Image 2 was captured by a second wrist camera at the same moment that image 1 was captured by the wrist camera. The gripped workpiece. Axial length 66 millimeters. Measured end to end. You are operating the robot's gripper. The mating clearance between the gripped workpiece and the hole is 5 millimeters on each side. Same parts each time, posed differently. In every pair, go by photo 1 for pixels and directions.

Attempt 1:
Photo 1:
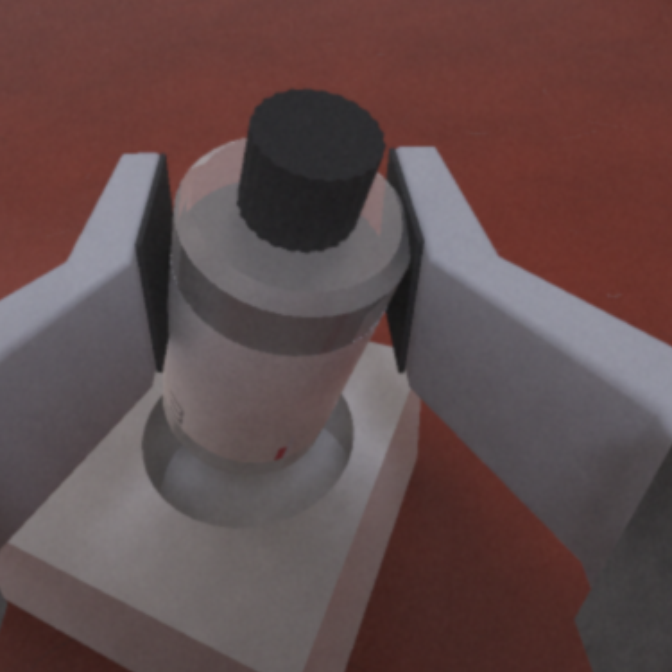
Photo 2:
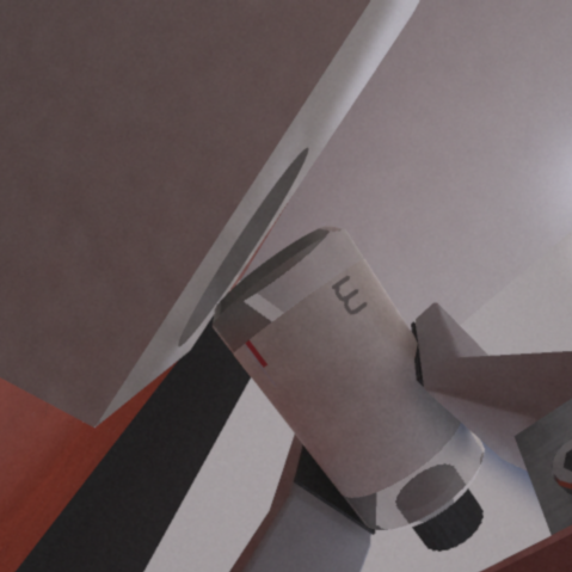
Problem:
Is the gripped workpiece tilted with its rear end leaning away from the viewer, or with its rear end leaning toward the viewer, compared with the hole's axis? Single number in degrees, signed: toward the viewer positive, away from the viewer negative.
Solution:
16

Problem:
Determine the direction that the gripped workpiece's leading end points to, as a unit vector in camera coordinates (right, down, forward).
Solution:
[-0.11, 0.62, 0.78]

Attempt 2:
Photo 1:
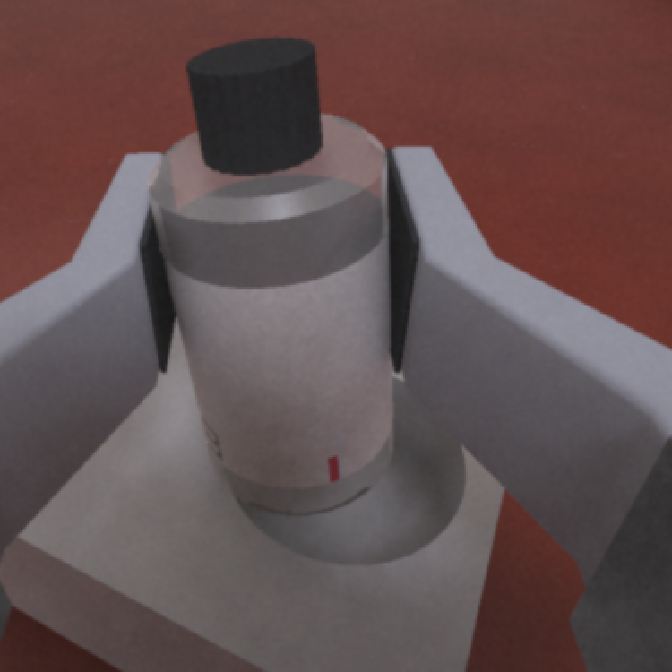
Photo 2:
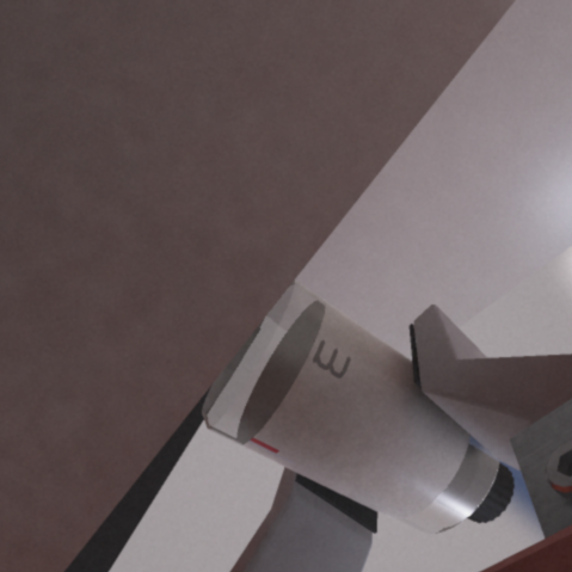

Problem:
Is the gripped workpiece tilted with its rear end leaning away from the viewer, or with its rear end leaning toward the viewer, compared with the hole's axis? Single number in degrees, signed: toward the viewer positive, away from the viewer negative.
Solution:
-5

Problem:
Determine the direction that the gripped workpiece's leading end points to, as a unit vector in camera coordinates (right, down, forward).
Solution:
[0.15, 0.85, 0.51]

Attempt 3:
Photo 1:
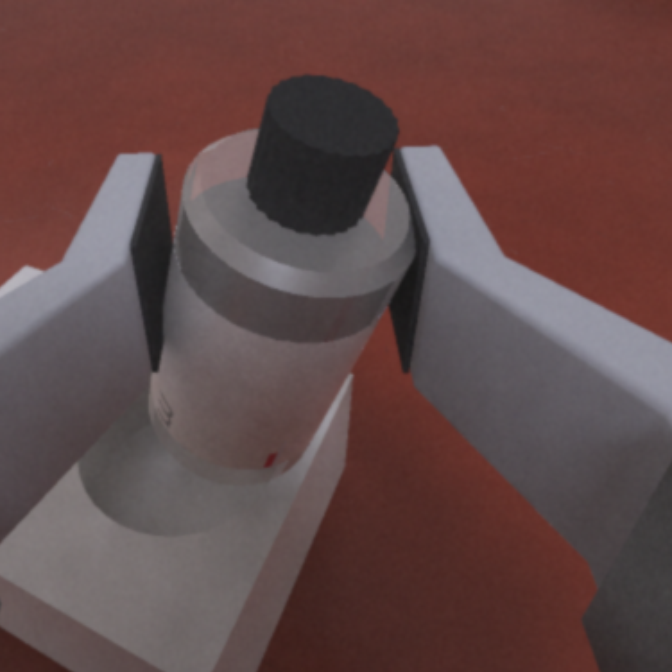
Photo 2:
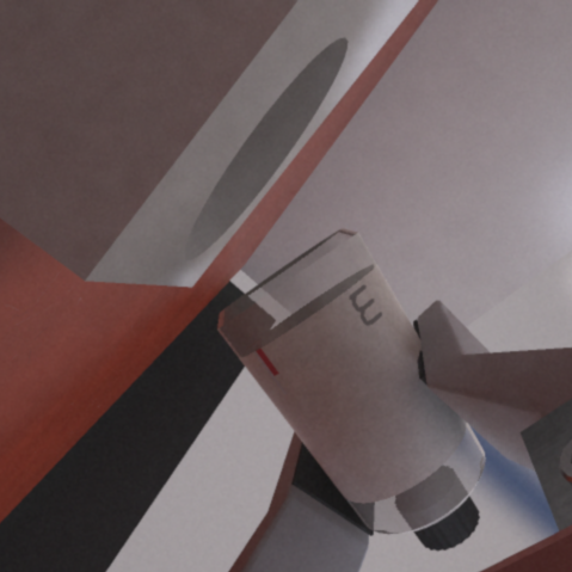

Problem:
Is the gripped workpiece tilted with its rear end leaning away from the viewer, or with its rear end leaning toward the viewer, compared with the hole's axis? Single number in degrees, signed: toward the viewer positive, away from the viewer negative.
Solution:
10

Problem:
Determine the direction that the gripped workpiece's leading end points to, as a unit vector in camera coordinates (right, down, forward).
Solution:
[-0.17, 0.67, 0.72]
